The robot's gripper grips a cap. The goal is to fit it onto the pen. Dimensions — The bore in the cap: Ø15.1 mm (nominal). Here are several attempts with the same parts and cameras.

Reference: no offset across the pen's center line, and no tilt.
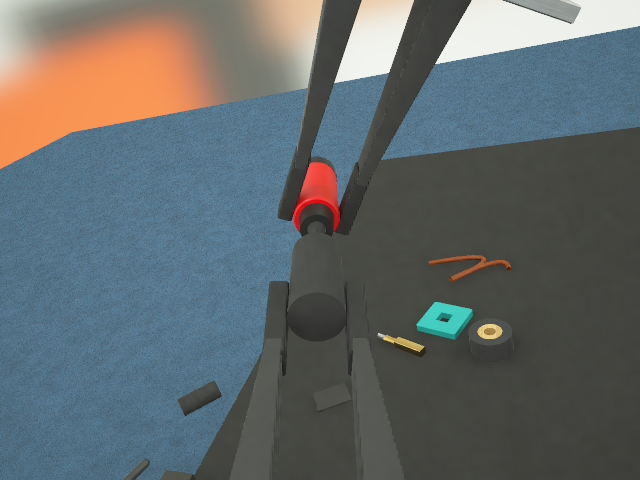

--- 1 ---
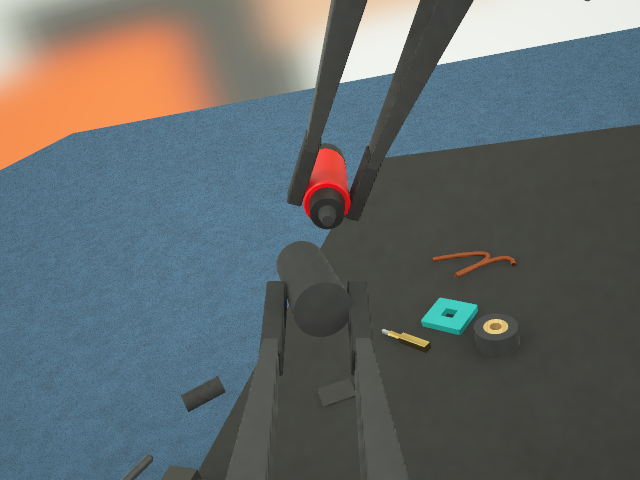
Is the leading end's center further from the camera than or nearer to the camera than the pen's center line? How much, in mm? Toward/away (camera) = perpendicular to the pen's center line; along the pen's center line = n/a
further, 11 mm

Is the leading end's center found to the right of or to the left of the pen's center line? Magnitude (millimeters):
left, 10 mm
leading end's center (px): (300, 263)
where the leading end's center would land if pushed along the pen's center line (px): (301, 245)
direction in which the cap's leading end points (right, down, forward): [-0.21, -0.31, 0.93]

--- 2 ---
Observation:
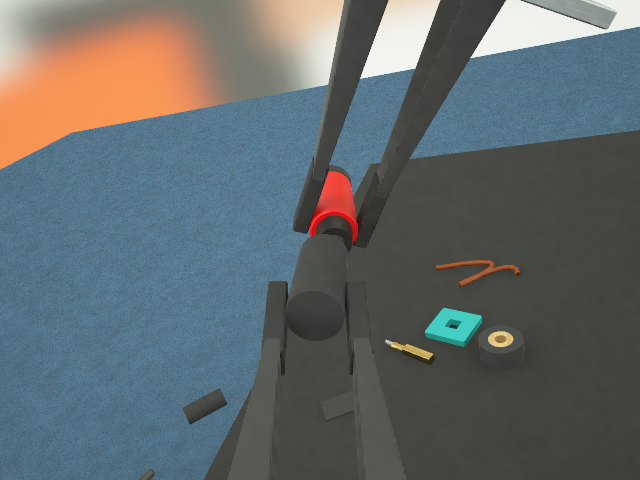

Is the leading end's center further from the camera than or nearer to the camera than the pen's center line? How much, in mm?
0 mm

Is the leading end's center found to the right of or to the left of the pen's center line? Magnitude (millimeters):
left, 4 mm
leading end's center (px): (323, 255)
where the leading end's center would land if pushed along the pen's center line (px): (323, 251)
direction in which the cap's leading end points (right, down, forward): [0.08, -0.44, 0.90]

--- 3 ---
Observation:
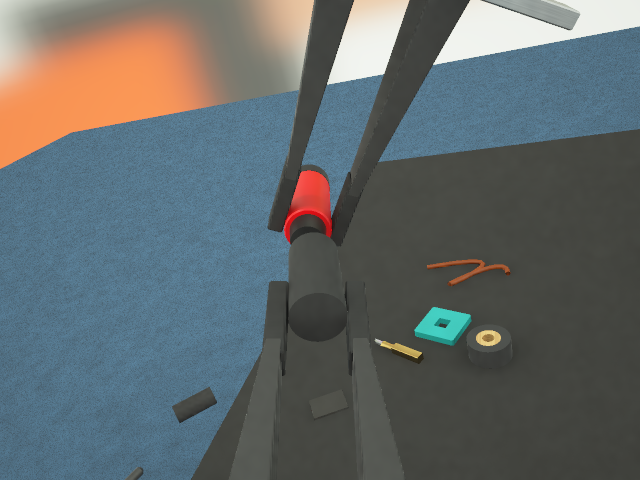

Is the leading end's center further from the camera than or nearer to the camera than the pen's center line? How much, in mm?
nearer, 1 mm

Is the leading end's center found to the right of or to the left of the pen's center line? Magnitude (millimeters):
right, 2 mm
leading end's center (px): (313, 253)
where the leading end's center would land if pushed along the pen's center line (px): (313, 246)
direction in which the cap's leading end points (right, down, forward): [-0.05, -0.47, 0.88]

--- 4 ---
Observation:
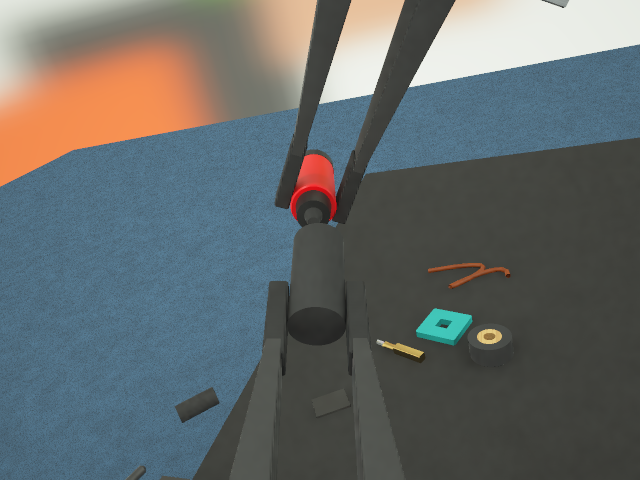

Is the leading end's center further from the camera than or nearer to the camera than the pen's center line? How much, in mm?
0 mm

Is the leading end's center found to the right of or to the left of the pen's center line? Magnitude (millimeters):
right, 2 mm
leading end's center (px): (318, 241)
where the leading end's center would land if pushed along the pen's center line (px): (318, 222)
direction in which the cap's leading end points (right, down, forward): [0.02, -0.65, 0.76]

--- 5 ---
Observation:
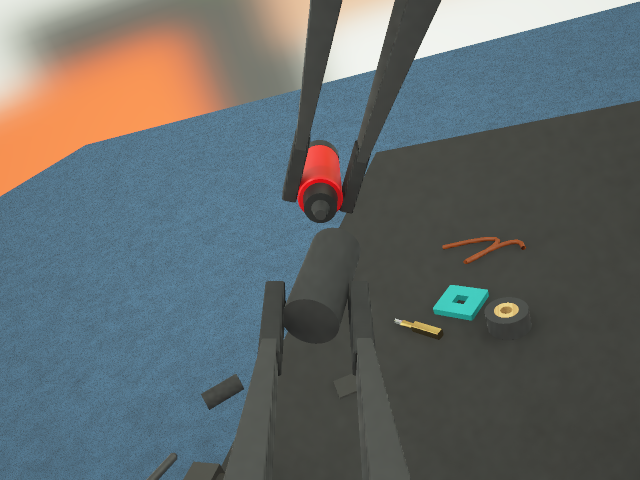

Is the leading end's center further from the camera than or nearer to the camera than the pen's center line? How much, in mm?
further, 3 mm

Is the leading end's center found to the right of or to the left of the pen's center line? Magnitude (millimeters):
right, 5 mm
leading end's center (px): (336, 248)
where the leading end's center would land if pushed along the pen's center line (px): (334, 220)
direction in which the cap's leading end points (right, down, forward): [0.22, -0.56, 0.80]

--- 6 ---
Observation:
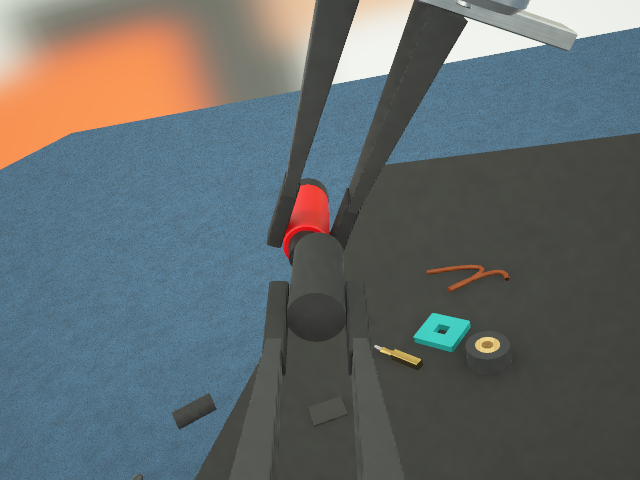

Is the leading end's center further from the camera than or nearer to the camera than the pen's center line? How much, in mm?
nearer, 7 mm

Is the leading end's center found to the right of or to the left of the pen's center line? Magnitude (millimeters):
right, 5 mm
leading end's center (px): (318, 253)
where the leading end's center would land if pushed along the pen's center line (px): (318, 249)
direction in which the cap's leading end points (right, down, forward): [0.02, -0.47, 0.88]

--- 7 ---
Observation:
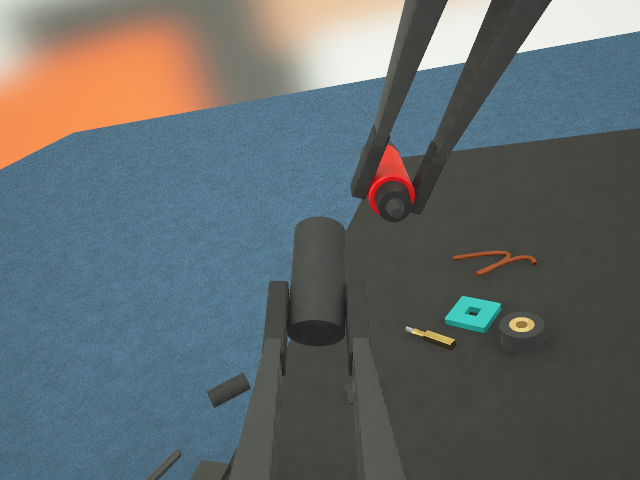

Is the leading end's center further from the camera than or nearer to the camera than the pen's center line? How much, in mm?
nearer, 8 mm

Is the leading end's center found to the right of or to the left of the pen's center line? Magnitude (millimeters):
left, 29 mm
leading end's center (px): (319, 231)
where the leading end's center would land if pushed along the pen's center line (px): (319, 208)
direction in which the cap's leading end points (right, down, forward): [0.03, -0.81, 0.59]
